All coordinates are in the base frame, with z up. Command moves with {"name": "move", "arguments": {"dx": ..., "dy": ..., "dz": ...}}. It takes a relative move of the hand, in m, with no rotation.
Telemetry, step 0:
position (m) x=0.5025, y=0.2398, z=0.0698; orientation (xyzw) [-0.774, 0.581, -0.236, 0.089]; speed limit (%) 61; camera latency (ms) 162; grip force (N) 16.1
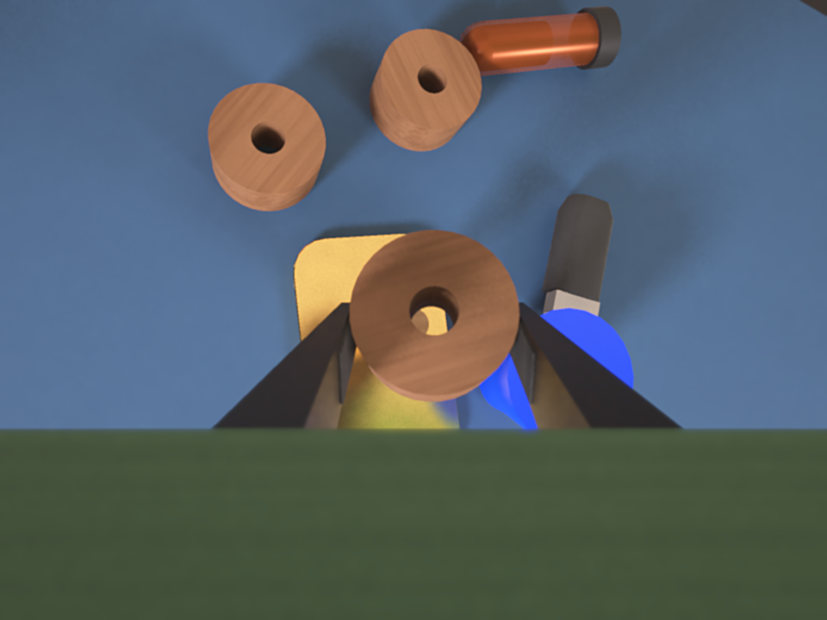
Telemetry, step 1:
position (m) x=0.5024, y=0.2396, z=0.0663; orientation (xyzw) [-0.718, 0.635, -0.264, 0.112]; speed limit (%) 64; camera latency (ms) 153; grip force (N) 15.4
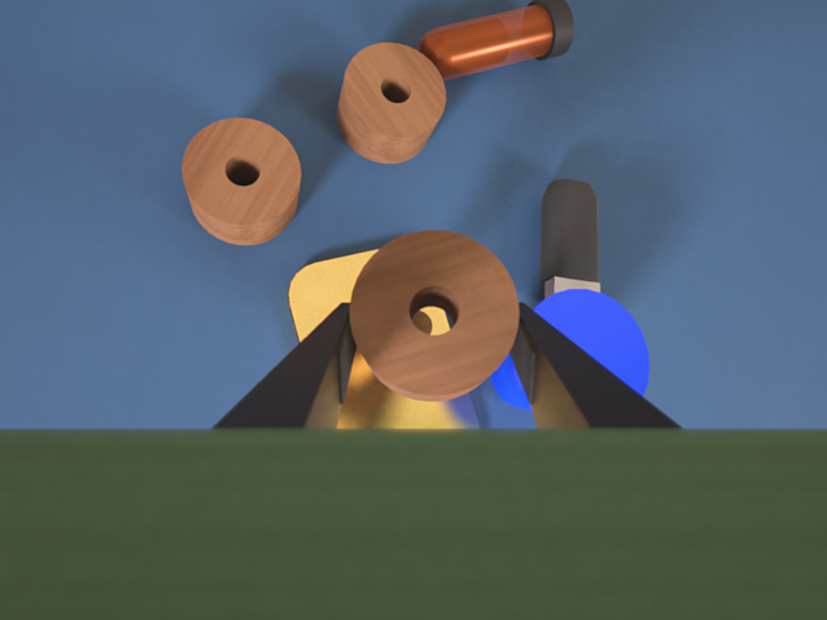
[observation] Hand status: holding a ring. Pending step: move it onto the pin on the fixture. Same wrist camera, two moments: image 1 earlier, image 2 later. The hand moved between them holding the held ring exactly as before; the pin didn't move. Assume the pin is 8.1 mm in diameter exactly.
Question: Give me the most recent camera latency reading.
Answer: 153 ms
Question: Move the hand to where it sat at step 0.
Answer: {"name": "move", "arguments": {"dx": 0.0001, "dy": 0.0002, "dz": 0.0035}}
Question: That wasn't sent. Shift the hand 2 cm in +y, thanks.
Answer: {"name": "move", "arguments": {"dx": 0.0000, "dy": 0.0200, "dz": 0.0000}}
